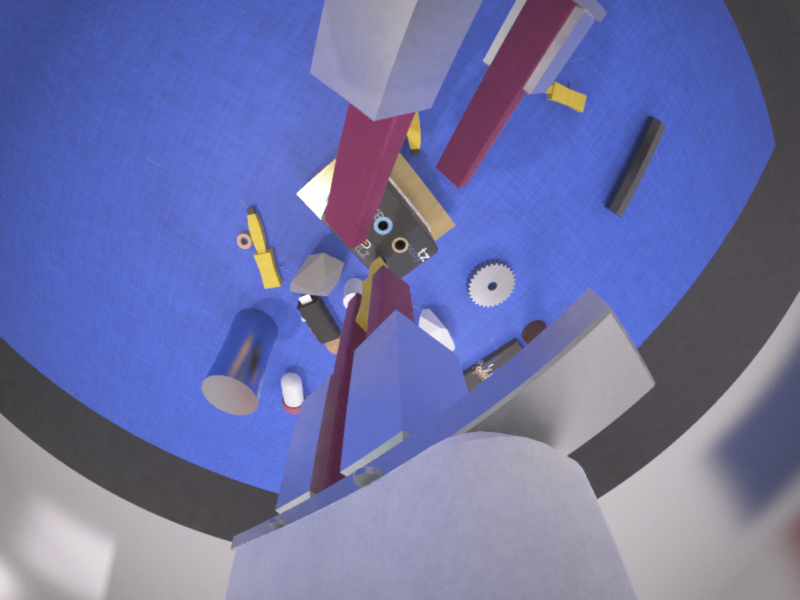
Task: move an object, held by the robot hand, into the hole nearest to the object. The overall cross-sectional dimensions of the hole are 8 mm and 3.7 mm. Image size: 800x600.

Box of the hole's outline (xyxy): [375, 254, 386, 265]
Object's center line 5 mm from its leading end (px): (380, 262)
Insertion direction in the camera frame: [-0.12, -0.51, 0.85]
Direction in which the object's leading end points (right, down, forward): [-0.06, -0.44, 0.90]
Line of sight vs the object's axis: 21 degrees
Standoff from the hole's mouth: 1 mm
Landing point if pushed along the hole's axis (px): (380, 259)

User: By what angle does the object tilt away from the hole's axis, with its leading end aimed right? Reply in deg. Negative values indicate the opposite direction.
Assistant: 3

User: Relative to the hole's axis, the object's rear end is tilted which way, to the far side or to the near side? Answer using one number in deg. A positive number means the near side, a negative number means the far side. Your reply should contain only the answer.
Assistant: 5

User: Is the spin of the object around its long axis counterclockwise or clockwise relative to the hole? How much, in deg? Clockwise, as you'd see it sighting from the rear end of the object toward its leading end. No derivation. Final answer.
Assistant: 2 degrees clockwise

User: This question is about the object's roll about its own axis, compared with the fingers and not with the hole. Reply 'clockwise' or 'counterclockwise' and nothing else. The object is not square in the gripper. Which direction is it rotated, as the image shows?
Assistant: clockwise

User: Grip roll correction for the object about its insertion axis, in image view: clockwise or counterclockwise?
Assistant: counterclockwise
